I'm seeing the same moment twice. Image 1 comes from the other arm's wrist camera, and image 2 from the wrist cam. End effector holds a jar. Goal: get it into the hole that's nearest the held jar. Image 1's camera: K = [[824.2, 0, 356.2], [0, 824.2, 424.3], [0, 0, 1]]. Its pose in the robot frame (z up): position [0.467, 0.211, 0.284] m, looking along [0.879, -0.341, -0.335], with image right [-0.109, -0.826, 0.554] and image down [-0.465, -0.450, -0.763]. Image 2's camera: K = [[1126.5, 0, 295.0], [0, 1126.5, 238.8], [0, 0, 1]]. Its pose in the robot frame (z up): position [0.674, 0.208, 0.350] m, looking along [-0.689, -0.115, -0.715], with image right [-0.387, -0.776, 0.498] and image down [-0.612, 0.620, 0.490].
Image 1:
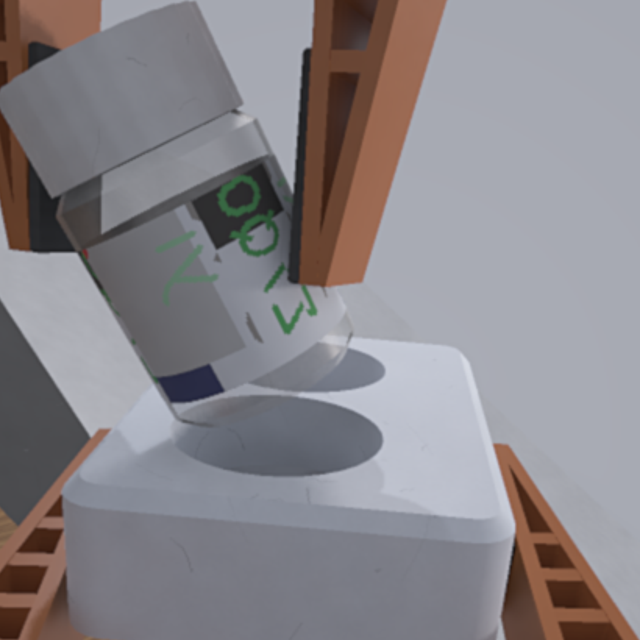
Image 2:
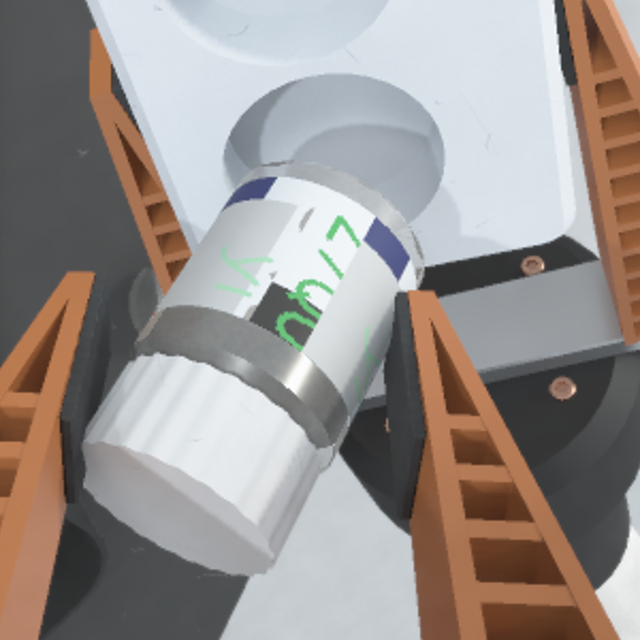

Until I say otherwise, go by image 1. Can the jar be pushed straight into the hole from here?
Not yet. Tilt the jar's tail end 28.8° to the right, pivoting on its leading end. Move the jar 1.5 mm to the right and 2.9 mm further from the camera. Then slide it straight in.
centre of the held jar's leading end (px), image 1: (269,380)
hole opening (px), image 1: (277,431)
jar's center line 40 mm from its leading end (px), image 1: (117,91)
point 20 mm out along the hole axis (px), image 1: (284,293)
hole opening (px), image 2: (333,167)
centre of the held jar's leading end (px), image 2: (334,226)
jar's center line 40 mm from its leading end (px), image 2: (190,477)
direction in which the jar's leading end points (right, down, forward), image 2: [0.43, -0.72, 0.55]
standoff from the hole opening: 8.6 mm
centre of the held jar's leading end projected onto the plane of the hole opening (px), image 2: (330,185)
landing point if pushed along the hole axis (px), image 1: (267,438)
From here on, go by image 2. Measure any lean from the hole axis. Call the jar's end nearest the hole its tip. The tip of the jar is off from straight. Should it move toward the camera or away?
away
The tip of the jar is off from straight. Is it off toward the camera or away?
toward
